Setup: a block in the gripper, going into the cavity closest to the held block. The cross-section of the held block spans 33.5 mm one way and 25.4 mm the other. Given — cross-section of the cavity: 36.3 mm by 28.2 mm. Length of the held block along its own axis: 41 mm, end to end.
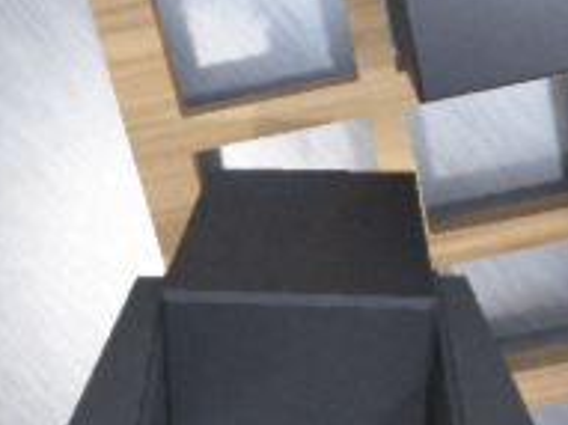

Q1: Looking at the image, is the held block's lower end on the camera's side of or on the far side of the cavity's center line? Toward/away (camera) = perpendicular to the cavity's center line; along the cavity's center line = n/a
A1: Camera's side

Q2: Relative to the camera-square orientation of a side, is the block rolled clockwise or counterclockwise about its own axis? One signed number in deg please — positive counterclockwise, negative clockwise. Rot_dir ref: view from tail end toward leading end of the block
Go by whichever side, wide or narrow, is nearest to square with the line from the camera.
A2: 5

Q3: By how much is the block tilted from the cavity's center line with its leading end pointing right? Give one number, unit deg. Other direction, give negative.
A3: 3

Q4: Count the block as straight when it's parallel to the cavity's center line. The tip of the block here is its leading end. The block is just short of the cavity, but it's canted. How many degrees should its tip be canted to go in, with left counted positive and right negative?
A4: +3°

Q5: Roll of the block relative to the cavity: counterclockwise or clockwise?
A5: Clockwise

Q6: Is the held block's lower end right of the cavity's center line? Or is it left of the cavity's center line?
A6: Right

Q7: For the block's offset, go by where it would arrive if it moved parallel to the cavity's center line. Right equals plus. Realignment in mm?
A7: -3.3 mm

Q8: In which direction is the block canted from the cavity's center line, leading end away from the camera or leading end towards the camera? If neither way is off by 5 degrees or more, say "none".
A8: none

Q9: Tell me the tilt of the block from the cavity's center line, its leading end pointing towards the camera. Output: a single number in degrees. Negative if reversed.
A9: 1

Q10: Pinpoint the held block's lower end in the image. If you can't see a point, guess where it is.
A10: (312,237)

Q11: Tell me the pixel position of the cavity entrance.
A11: (293,198)

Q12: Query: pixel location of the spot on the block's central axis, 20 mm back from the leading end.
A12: (305,299)

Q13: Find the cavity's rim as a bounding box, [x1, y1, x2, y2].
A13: [190, 116, 394, 277]

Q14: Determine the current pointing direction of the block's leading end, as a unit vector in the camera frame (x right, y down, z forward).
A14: [0.06, -0.27, 0.96]

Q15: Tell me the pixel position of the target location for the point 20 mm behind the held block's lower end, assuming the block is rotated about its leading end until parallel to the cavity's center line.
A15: (313,297)

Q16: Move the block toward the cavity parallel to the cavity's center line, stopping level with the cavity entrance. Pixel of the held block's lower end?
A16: (310,168)
